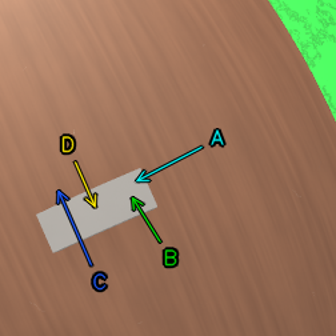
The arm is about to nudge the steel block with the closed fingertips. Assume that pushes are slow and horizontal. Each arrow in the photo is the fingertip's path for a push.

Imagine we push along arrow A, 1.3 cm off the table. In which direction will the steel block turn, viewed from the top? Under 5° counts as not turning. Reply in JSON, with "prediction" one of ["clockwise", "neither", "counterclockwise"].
{"prediction": "neither"}
